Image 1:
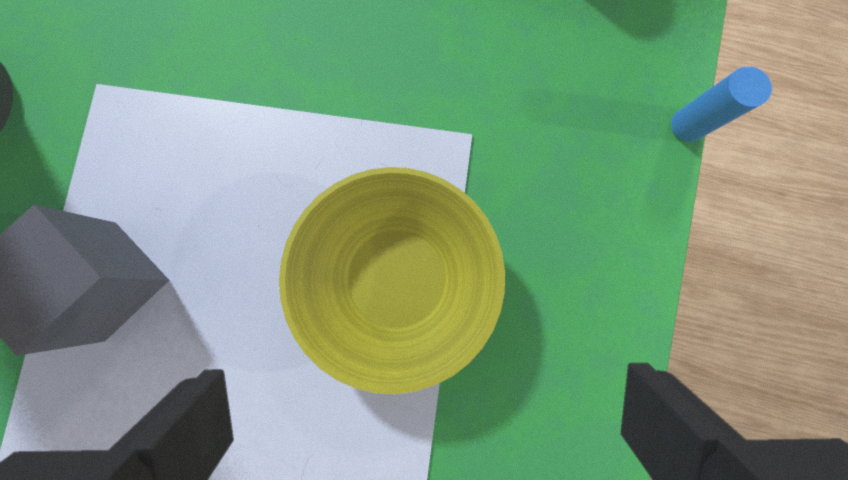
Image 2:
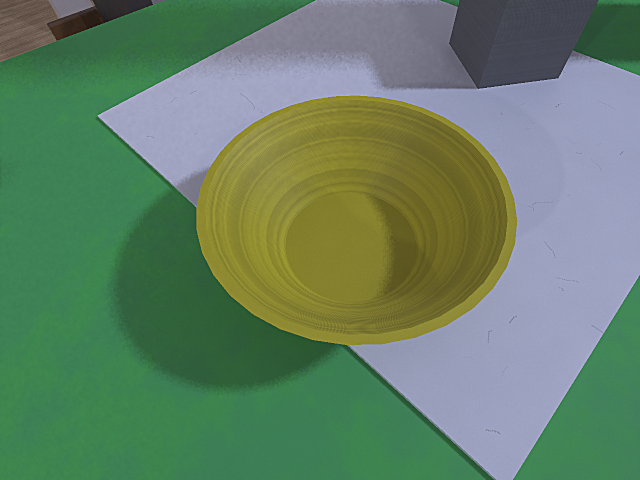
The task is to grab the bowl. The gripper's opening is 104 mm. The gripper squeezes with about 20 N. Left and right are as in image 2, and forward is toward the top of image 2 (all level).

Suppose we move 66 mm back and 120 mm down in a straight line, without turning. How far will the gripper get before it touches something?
All the way
